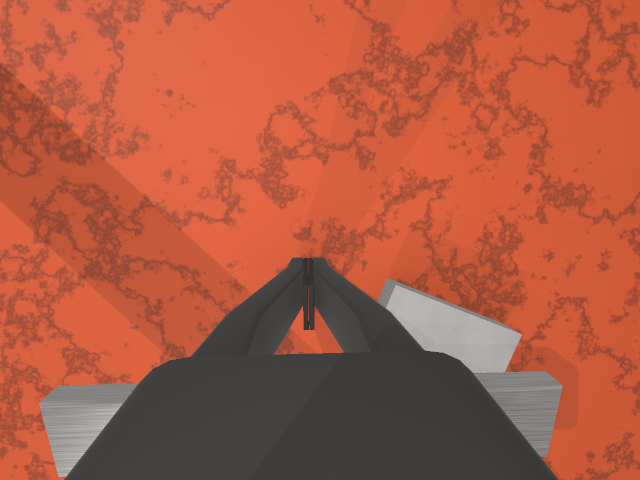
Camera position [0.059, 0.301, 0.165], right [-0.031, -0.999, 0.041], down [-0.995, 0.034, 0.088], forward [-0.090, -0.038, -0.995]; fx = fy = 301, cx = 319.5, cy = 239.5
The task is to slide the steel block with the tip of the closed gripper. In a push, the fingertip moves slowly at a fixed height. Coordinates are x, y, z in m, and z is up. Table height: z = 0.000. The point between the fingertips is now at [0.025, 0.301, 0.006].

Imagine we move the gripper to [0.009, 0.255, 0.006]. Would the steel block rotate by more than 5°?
No

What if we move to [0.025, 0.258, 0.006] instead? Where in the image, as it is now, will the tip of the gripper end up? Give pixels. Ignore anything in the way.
[388, 272]

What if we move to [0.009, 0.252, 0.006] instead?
[399, 301]

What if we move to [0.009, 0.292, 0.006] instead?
[327, 303]

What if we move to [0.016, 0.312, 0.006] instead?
[288, 292]
